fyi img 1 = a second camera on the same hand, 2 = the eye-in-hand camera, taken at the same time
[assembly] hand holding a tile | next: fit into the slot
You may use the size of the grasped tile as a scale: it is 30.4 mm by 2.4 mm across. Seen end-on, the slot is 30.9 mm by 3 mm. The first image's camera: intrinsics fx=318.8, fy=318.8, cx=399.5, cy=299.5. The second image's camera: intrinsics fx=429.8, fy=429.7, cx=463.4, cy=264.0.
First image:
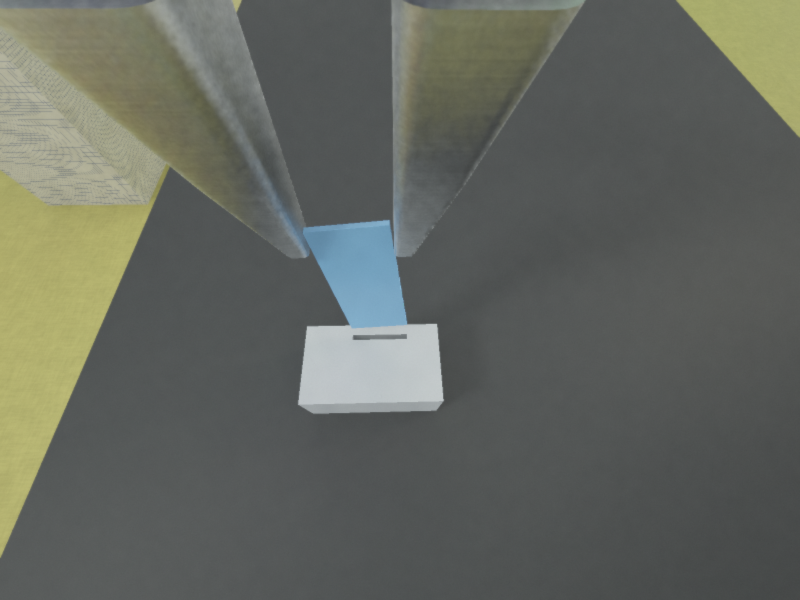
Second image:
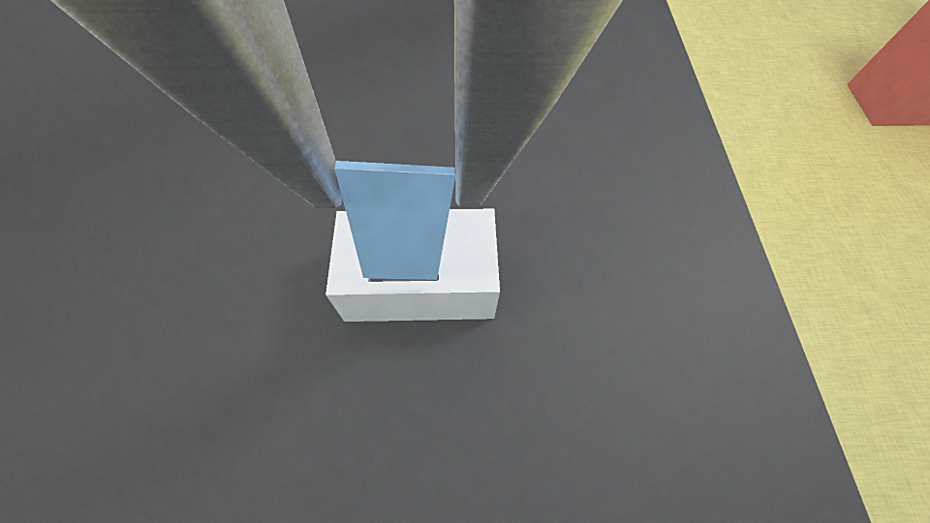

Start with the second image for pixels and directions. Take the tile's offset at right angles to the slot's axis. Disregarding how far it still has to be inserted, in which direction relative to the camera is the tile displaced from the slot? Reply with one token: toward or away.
toward
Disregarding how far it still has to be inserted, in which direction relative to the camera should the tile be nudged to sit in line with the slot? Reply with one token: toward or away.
away
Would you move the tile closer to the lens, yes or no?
No
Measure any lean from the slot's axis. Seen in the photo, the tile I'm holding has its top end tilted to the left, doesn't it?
No
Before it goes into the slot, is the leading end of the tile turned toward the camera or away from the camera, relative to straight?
away
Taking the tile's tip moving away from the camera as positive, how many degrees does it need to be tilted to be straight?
-6°
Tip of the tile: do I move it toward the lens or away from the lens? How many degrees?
Toward the lens, 6°
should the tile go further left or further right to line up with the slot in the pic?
further right
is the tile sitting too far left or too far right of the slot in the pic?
too far left
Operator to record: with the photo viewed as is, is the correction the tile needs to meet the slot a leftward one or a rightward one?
Rightward
